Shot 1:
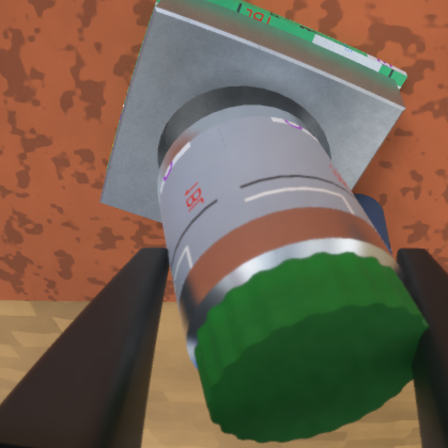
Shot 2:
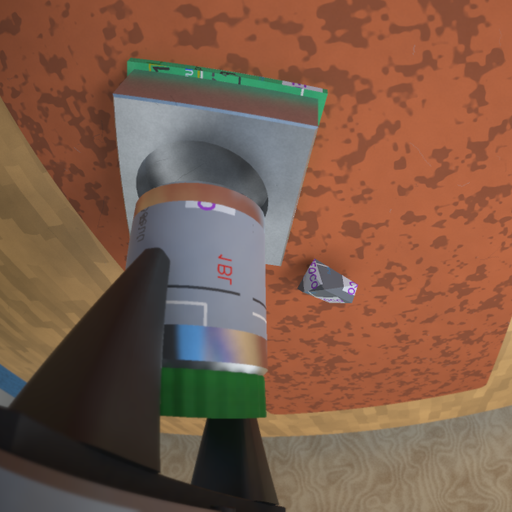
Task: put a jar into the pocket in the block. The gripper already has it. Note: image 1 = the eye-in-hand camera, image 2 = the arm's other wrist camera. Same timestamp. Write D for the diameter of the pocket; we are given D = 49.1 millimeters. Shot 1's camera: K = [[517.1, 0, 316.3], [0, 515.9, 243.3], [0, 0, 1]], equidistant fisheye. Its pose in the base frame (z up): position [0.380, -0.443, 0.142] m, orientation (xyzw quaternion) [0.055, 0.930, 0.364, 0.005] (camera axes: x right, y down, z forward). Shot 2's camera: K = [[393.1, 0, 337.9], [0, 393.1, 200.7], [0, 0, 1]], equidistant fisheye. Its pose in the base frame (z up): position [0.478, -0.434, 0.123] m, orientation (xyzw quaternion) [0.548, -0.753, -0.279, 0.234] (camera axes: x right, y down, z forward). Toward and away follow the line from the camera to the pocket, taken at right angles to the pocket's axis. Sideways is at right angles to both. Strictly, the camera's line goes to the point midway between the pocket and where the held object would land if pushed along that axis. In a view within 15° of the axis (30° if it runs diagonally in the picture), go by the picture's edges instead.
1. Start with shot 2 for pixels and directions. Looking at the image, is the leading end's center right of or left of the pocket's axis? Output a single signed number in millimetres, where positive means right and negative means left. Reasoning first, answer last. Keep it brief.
Leading end at x=199, y=213, pocket at x=200, y=198
Gap along the axis ≈ 8.2 mm
Pushed straight in, it lands at x=204, y=197
Its miss has a component of 3.9 px right
Scale that way ≈ 2.78 px/mm
Offset = 3.9 / 2.78 = 1.4 mm
=> 1.4
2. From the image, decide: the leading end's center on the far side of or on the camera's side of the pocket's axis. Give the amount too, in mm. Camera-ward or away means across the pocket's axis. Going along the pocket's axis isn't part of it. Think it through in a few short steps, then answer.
Shot 2: leading end at x=199, y=213, pocket at x=200, y=198
Shot 1: leading end at x=240, y=177, pocket at x=243, y=165
Let g be the gap along the axis, d the offset away from shot 2's camera, and s the offset to the right in shot 2
s ≈ 1.4 mm
In shot 2 it looks 5.1 mm out along the axis: 0.7 g + 0.71 d - 0.01 s = 5.1
In shot 1 it looks -0.3 mm across the axis (right is positive): 0.91 d + 0.42 s = -0.3
Solving: g = 8.3 mm, d = -1.0 mm
=> 1.0 mm to the camera's side
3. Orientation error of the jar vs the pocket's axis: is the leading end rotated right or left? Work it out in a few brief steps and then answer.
Leading end at x=199, y=213
50 mm back along its center line: x=192, y=364
If it were straight, that would be at x=167, y=348
The difference has a component of 29.8 px right
At about 3.58 px/mm, that's 29.8 / 3.58 = 8.3 mm
Its tail end leans asin(8.3 / 50) = 10° that way, so its leading end points left
=> Left
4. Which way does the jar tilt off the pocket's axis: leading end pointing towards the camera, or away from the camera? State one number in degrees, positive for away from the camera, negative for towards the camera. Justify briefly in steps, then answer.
If it were straight, the jar would be seen about 47° from end-on
It's seen about 62° from end-on
Its tail end leans 62 - 47 = 15° away from the camera, so its leading end points towards the camera
=> -15
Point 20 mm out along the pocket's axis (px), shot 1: x=237, y=210
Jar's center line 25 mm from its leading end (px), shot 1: x=264, y=237
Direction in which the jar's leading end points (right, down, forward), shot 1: [-0.33, -0.65, 0.69]
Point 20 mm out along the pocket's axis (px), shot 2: x=188, y=240
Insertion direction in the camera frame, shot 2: [-0.05, -0.68, 0.73]
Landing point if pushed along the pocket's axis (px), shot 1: x=243, y=160
